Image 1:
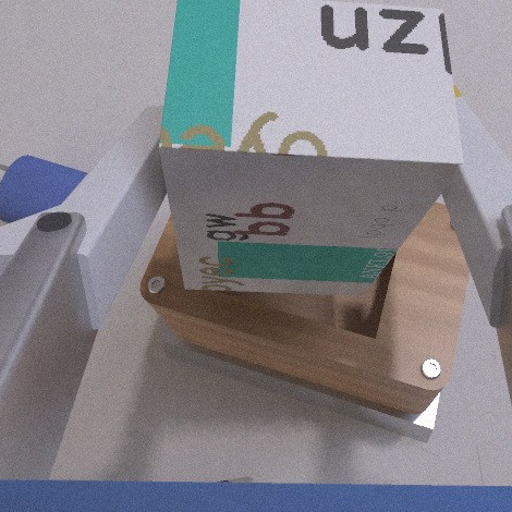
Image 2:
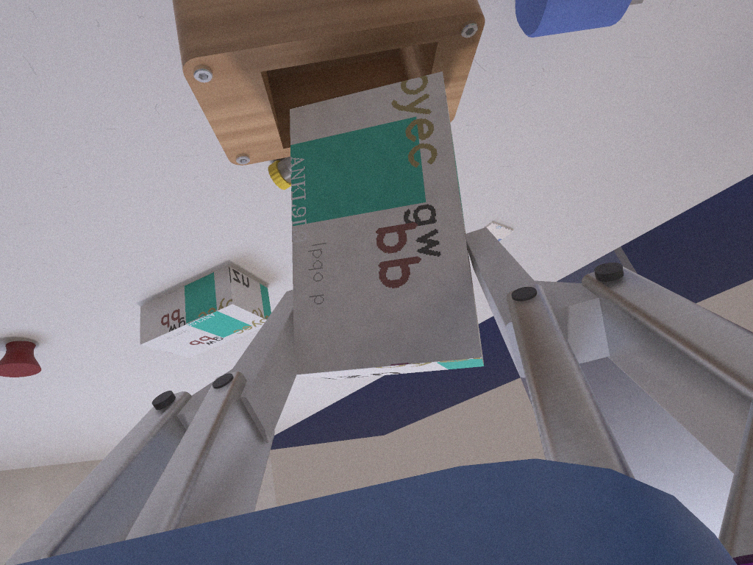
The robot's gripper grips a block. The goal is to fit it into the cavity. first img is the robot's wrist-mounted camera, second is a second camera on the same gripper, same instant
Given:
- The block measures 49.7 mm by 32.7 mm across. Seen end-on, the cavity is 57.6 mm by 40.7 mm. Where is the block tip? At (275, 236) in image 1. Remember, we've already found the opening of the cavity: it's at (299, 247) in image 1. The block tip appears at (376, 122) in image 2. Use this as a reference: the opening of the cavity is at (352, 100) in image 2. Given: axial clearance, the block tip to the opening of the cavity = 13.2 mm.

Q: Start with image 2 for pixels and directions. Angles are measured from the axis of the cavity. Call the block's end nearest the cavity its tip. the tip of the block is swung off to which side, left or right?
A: right

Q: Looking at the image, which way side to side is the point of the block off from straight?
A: Right

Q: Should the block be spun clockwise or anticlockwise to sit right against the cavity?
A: clockwise

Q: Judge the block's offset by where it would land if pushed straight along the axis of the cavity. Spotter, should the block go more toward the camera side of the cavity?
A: No

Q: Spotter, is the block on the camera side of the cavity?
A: Yes
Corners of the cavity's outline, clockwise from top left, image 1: (235, 169), (406, 212), (375, 339), (190, 283)
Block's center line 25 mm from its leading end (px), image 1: (283, 203)
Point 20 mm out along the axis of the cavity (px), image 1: (295, 221)
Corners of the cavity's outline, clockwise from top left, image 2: (260, 71), (438, 41), (421, 122), (283, 148)
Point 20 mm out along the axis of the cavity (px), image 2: (365, 147)
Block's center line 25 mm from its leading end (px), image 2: (381, 186)
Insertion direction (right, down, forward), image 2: [-0.24, -0.93, 0.27]
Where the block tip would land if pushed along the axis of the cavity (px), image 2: (367, 91)
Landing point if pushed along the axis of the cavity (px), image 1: (279, 253)

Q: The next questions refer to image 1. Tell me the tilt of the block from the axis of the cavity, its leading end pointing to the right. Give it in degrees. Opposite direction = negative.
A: -8.9
